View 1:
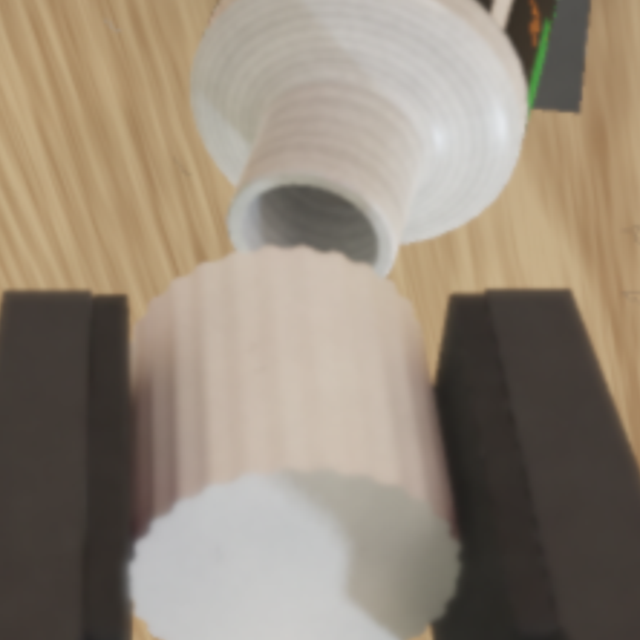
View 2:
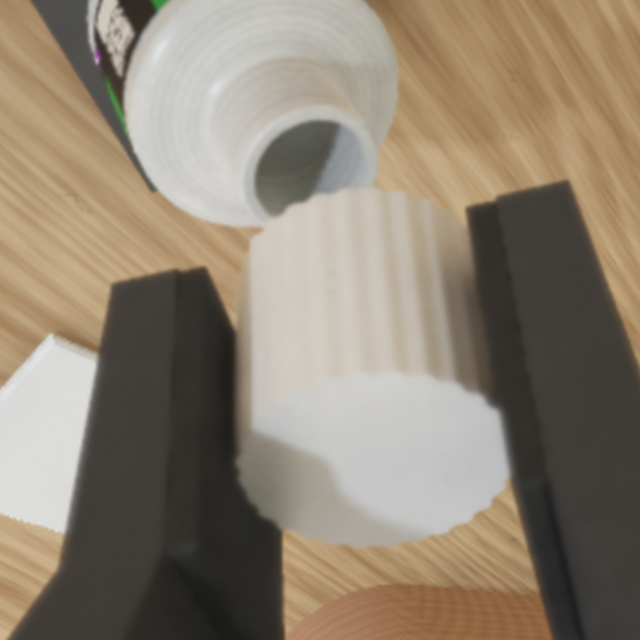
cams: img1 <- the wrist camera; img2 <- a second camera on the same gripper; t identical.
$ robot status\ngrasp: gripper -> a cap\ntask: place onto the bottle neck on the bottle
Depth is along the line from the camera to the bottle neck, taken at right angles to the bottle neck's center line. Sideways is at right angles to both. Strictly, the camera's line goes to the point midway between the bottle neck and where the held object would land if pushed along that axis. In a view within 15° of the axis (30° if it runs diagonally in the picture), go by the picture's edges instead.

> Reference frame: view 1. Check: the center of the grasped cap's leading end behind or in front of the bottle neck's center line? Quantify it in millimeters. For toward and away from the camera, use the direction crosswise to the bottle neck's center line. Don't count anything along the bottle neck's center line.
In front, 3 mm
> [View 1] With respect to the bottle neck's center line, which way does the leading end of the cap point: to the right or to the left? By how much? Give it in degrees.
Left, 16.4°
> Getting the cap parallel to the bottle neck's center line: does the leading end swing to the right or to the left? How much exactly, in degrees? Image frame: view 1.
Right, 16.4°
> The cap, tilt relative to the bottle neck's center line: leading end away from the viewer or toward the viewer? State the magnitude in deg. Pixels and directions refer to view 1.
Away, 8.4°
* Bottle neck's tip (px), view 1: [309, 238]
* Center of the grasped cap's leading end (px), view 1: [275, 360]
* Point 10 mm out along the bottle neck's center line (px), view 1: [277, 329]
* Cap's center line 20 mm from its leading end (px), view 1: [294, 579]
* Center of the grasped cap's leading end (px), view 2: [360, 283]
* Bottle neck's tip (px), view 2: [311, 174]
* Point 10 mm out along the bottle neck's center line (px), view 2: [345, 227]
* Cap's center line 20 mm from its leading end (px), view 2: [375, 465]
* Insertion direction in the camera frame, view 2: [-0.29, -0.58, 0.76]
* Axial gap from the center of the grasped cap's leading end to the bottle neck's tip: 15 mm
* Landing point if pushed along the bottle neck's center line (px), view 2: [308, 198]
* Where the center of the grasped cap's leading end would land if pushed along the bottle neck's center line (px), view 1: [324, 219]
